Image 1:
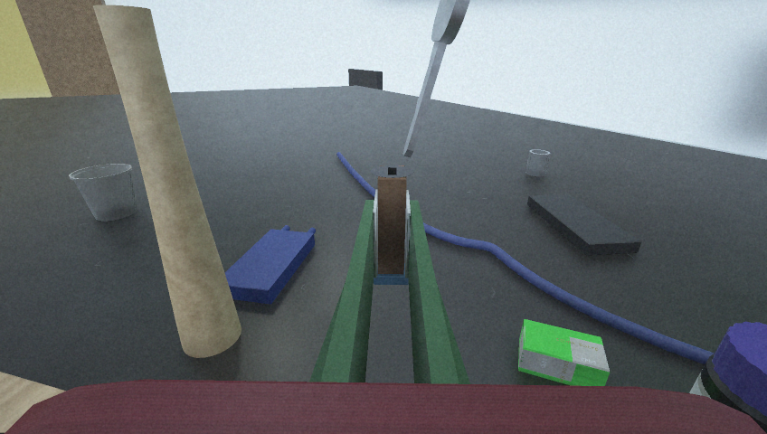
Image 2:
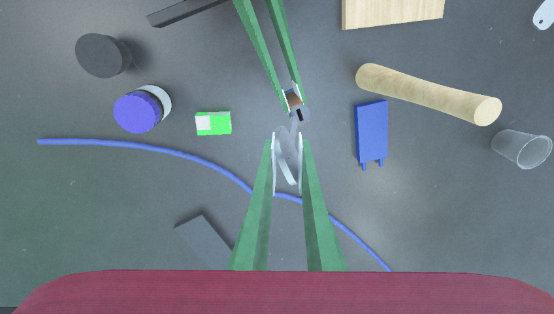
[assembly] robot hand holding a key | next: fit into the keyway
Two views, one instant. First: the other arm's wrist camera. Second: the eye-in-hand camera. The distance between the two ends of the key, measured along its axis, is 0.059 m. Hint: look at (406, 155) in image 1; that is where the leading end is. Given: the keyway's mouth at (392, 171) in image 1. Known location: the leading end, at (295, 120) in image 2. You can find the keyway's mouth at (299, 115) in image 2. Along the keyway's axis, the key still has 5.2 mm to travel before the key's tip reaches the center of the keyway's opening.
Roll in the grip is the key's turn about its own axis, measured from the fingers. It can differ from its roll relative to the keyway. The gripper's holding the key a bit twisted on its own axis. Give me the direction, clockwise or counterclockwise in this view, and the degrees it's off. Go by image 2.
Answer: Counterclockwise, 23°
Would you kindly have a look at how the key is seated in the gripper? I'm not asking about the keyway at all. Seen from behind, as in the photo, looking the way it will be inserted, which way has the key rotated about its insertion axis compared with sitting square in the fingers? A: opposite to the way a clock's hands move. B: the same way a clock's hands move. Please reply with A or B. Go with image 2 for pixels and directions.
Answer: A
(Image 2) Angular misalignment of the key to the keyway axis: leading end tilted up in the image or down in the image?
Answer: up
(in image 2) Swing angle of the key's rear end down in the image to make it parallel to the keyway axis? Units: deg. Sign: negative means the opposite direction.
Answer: -2
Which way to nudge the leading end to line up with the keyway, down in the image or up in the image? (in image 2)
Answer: up
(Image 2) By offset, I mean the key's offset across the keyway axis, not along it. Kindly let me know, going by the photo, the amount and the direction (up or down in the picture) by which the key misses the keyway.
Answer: Down, 2 mm
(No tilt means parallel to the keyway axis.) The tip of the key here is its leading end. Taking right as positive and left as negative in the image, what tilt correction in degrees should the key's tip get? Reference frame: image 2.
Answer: -15°
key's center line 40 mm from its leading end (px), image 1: (448, 16)
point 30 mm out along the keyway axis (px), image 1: (393, 71)
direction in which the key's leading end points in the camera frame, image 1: [-0.26, 0.87, 0.42]
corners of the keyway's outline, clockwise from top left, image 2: (295, 109), (299, 108), (303, 120), (299, 121)
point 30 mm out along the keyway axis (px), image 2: (310, 131)
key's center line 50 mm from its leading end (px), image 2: (287, 158)
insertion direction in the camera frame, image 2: [-0.14, -0.43, 0.89]
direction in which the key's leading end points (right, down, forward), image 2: [0.12, -0.47, 0.87]
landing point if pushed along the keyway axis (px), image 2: (293, 117)
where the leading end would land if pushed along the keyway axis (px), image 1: (406, 171)
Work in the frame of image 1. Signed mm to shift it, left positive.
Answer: 4 mm
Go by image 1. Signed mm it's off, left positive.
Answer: -4 mm
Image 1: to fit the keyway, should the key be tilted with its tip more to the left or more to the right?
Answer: right
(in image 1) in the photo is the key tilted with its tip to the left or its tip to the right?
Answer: left
